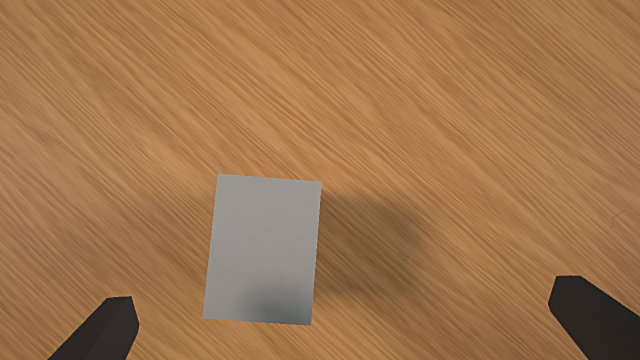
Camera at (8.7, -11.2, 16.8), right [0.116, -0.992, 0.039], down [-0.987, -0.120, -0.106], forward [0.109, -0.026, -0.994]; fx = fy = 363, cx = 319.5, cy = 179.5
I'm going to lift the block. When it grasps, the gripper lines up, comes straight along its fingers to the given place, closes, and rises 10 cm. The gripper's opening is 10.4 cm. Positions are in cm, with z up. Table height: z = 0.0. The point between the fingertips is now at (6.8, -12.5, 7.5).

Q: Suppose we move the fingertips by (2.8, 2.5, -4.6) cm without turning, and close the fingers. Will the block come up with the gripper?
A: Yes
